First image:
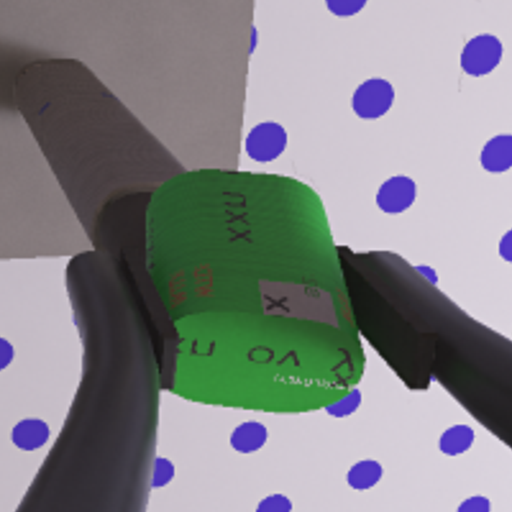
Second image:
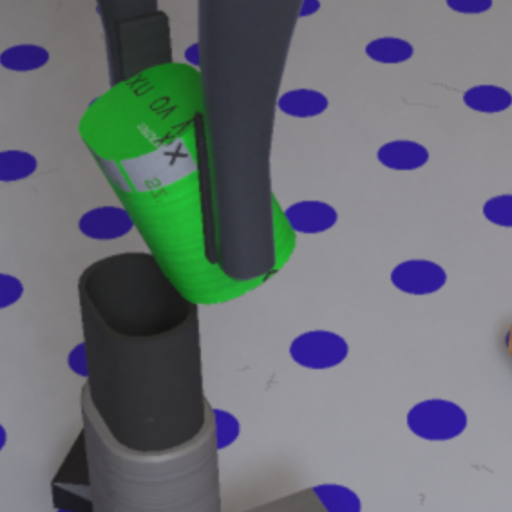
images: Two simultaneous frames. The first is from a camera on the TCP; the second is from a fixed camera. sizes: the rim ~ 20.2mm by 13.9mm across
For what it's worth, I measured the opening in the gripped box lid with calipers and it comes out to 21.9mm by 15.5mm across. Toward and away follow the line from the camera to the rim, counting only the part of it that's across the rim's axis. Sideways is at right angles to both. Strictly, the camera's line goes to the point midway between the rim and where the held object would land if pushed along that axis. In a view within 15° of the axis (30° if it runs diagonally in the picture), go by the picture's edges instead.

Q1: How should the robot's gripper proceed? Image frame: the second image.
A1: Swing the gripped box lid's tail end 23° to the right and 7° nearer to the camera, pivoting on its leading end. Shift the gripped box lid 13.2 mm to the left and 2.6 mm nearer to the camera. Then push it straight on.
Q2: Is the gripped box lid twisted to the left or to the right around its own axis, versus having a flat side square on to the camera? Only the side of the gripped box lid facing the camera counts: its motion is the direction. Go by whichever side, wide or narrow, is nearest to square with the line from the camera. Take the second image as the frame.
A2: Right
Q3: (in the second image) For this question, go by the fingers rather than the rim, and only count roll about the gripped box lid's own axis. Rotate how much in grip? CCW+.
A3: -2°
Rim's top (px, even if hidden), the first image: (198, 285)
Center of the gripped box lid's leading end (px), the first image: (232, 218)
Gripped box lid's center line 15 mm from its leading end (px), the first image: (244, 297)
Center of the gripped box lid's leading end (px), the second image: (229, 253)
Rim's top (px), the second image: (137, 296)
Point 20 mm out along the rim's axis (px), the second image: (127, 182)
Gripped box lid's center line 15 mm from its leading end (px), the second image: (181, 171)
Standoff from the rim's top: 4.5 mm
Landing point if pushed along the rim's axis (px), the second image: (230, 278)
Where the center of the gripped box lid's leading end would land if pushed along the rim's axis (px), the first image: (220, 205)
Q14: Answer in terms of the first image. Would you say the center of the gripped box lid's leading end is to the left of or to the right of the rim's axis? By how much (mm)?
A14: Right, 10.2 mm
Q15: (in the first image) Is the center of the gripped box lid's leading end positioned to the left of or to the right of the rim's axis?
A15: Right
